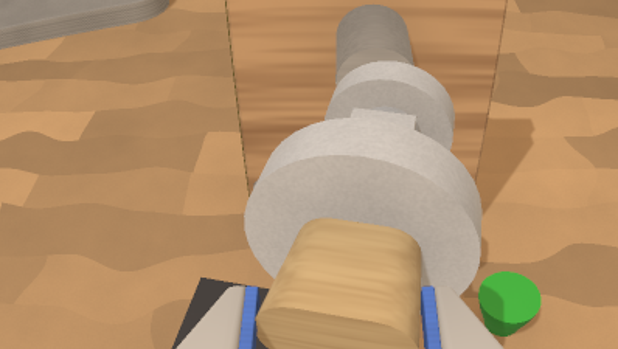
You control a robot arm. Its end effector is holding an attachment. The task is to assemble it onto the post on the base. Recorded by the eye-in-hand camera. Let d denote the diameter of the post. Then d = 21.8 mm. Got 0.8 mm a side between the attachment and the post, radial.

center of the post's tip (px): (376, 82)
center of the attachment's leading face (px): (392, 113)
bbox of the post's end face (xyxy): [336, 48, 416, 114]
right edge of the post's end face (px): (416, 79)
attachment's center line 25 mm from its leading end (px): (376, 181)
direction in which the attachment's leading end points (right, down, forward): [0.21, -0.64, 0.74]
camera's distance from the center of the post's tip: 17.0 cm
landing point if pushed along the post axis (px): (388, 73)
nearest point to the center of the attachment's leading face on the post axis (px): (379, 123)
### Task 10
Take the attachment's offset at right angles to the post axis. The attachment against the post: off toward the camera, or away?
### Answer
toward the camera
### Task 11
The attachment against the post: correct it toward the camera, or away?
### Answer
away
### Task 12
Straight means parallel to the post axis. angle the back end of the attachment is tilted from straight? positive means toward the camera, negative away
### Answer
+2°
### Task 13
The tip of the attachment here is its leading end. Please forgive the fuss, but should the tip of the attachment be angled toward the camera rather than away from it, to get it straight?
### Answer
Yes
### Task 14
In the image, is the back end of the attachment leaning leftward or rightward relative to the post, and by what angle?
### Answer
Leftward, 12°
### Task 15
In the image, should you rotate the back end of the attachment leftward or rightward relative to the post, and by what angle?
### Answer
Rightward, 12°
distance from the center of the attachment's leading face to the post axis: 4.4 mm
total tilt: 12°
